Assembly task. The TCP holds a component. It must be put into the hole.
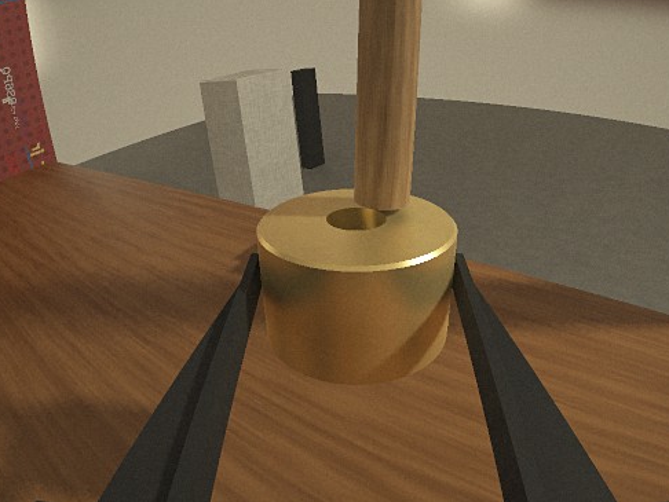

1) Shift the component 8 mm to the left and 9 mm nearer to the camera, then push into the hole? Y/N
Yes. It's already straight, so go ahead.
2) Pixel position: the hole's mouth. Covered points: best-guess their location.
(356, 218)
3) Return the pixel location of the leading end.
(381, 199)
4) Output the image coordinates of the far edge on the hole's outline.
(357, 207)
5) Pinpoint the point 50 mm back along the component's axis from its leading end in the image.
(388, 45)
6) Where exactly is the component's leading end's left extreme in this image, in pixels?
(353, 198)
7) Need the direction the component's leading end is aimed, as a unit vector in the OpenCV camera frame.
[-0.03, 0.87, 0.50]
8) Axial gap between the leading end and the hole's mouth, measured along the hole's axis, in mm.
3 mm
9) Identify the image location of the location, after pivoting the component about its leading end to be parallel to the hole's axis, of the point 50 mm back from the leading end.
(384, 45)
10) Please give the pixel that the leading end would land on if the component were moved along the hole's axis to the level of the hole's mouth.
(381, 208)
